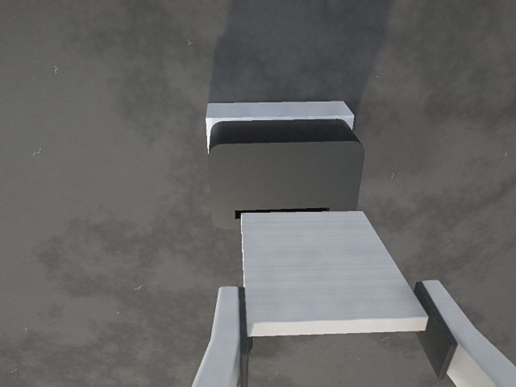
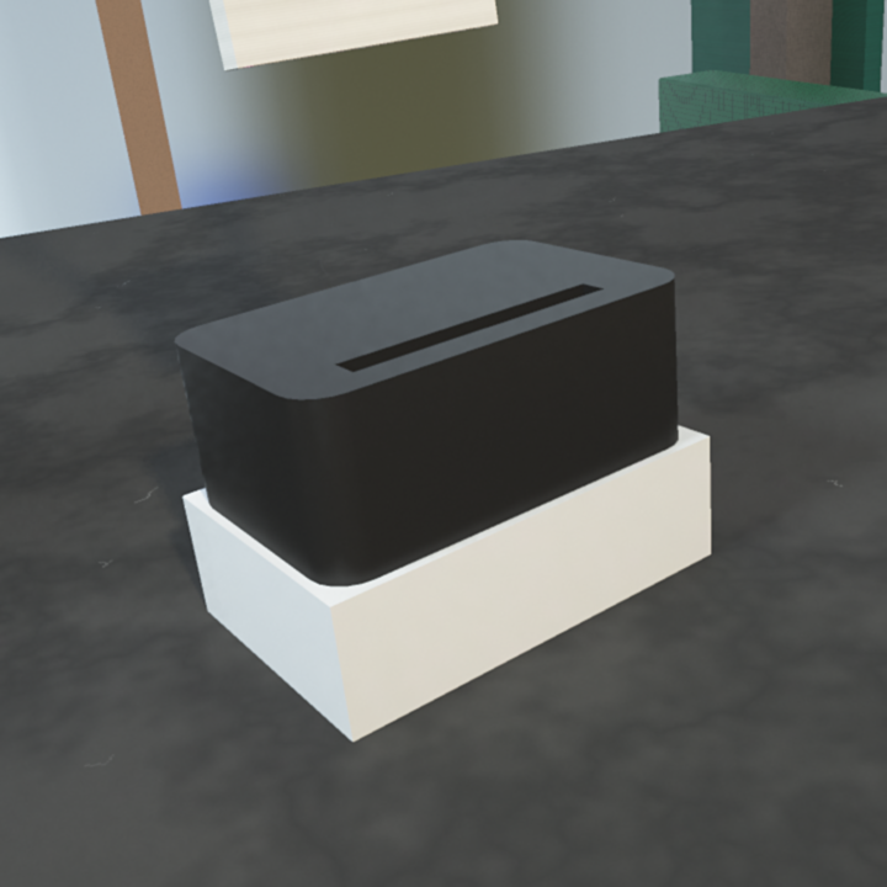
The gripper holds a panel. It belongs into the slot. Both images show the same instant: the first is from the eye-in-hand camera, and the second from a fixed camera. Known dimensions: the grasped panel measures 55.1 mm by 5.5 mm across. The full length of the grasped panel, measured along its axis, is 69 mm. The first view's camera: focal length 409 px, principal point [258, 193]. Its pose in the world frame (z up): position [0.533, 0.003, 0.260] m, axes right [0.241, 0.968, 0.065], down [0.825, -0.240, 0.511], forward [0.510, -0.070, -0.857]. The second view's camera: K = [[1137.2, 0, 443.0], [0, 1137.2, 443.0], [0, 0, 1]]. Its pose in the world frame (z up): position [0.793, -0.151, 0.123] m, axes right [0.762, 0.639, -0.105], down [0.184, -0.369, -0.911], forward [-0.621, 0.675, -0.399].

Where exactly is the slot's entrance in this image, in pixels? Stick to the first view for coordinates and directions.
[282, 213]
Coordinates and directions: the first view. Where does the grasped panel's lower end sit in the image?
[302, 217]
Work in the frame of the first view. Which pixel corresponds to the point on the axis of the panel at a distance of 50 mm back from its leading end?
[324, 287]
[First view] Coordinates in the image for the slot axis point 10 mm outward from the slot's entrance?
[284, 223]
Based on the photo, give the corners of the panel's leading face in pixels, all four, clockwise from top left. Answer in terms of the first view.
[241, 212], [362, 211], [361, 221], [241, 223]
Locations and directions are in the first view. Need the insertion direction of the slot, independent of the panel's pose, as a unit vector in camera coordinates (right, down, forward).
[-0.06, -0.51, 0.86]
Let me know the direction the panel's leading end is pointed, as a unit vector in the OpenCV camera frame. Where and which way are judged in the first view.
[-0.06, -0.43, 0.90]
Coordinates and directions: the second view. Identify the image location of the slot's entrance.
[477, 324]
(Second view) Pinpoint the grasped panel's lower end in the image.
[368, 46]
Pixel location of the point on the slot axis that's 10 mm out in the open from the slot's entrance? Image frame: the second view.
[472, 269]
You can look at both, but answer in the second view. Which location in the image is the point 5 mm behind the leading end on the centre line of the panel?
[363, 17]
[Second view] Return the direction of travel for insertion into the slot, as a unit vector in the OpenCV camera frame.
[0.11, 0.91, 0.40]
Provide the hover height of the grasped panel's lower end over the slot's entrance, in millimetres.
47 mm
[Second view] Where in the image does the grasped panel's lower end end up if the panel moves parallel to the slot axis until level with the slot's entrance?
[399, 293]
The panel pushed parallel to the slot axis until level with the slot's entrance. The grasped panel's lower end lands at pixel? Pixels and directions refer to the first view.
[288, 169]
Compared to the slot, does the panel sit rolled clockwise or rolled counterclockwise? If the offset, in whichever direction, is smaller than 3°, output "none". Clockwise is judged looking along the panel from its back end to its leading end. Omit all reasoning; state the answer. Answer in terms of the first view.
none
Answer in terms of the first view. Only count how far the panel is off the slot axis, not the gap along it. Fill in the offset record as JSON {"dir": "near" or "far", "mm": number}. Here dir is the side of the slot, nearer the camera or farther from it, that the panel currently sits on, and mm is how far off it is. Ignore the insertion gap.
{"dir": "near", "mm": 27}
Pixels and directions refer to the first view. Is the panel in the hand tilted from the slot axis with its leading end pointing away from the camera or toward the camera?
Away
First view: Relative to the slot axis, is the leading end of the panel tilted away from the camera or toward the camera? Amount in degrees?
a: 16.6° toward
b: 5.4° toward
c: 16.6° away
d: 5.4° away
d
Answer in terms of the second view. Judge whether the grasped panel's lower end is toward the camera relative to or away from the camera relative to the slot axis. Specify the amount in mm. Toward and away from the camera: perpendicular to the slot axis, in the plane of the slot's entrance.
Away, 25 mm
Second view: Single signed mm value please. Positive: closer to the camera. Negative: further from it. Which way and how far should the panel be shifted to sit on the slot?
25
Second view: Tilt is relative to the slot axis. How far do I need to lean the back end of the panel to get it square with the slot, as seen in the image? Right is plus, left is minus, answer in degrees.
3.3°
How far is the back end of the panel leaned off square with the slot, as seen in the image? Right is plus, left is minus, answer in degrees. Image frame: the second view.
-3.3°
